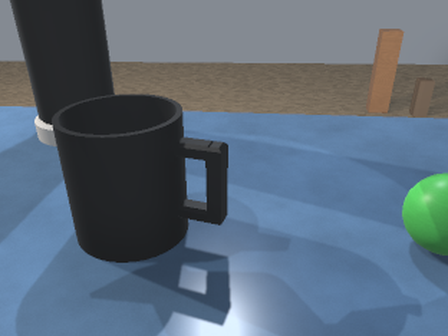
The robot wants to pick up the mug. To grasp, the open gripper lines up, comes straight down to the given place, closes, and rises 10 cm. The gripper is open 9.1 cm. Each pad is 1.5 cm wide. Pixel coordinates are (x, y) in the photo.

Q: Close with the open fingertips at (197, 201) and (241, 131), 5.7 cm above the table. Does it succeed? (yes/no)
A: yes
